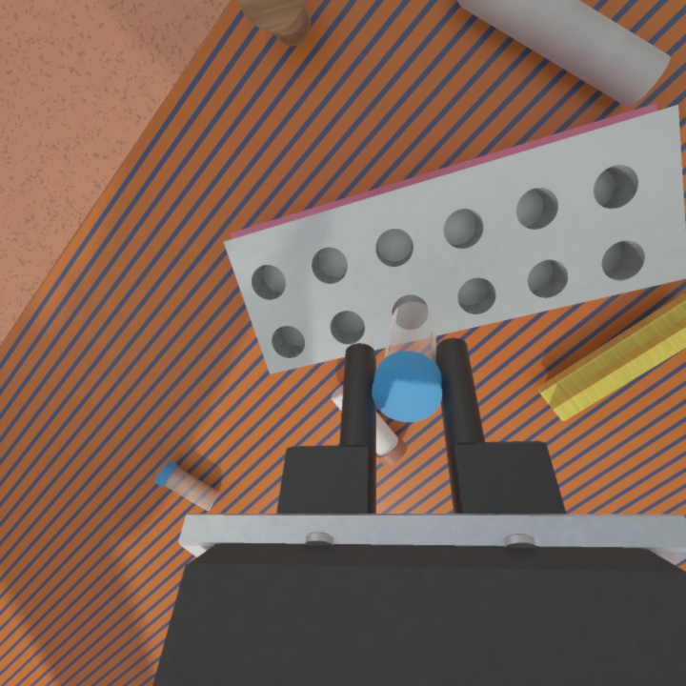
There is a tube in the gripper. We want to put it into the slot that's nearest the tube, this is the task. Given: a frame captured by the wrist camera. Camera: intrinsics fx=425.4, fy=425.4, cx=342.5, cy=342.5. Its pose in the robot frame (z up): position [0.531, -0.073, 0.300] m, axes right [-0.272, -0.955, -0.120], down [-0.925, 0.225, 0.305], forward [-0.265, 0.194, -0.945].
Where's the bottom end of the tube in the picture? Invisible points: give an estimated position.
[413, 319]
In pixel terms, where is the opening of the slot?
[410, 312]
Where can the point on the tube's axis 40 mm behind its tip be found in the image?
[406, 391]
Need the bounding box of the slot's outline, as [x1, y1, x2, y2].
[392, 294, 428, 329]
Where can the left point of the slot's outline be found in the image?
[392, 312]
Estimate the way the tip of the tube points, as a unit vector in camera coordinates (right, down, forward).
[0.19, -0.48, 0.86]
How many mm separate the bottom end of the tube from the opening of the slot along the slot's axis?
Can't tell exactly from nearly end-on: about 37 to 57 mm. A side view would settle it.
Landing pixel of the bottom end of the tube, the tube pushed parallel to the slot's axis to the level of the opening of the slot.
[409, 292]
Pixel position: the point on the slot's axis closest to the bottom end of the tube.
[414, 345]
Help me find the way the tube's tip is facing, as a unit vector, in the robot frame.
[0.17, -0.12, -0.98]
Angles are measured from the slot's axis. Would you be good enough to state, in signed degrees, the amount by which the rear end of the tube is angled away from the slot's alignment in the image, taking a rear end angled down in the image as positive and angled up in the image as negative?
+11°
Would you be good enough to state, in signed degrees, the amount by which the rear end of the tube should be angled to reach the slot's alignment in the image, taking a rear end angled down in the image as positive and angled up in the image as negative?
-11°
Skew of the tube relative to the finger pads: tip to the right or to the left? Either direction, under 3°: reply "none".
right
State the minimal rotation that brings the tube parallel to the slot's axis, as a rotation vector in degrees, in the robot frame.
[7, 10, 0]
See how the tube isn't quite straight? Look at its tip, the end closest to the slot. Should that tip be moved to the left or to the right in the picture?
Left
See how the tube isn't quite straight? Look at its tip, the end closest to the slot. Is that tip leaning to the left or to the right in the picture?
Right
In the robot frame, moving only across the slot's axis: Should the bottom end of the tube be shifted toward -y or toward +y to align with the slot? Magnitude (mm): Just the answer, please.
+y, 1.8 mm
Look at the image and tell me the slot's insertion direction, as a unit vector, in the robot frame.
[0.00, 0.00, -1.00]
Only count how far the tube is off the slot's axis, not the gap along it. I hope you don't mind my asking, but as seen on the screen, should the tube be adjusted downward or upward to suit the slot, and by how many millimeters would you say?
Downward, 8.8 mm
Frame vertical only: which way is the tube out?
Toward the top
